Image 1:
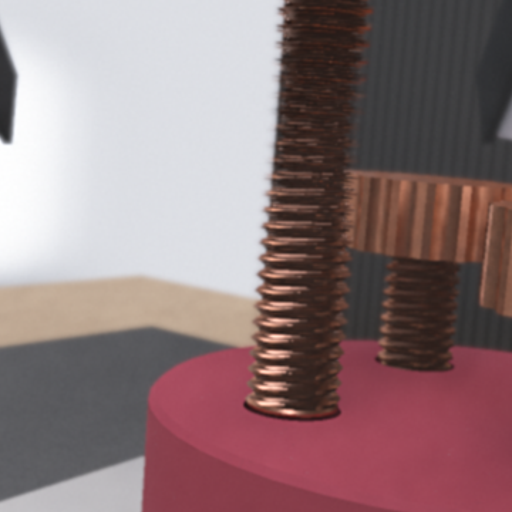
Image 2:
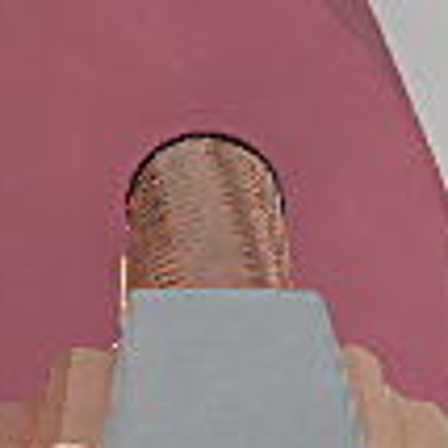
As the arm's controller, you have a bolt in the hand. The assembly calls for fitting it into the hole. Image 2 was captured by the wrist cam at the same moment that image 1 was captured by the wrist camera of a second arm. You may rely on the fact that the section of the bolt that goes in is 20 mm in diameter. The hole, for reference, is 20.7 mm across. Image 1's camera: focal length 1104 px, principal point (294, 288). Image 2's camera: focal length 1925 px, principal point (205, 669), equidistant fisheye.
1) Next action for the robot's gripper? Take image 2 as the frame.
It's lined up and straight, so push it straight in.
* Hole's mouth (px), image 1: (292, 407)
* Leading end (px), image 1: (292, 407)
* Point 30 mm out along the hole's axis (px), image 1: (303, 266)
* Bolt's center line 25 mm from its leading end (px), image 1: (302, 289)
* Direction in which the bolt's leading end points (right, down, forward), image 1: [-0.08, 0.99, 0.15]
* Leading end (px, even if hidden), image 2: (204, 207)
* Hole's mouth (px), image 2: (204, 206)
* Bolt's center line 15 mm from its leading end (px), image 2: (205, 245)
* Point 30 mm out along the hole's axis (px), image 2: (206, 287)
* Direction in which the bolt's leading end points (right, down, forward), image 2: [-0.01, -0.53, 0.85]
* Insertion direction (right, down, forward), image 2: [-0.01, -0.53, 0.85]
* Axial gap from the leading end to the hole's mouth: 0.0001 m
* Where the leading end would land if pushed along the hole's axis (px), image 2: (204, 206)
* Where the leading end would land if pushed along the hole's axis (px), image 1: (292, 407)
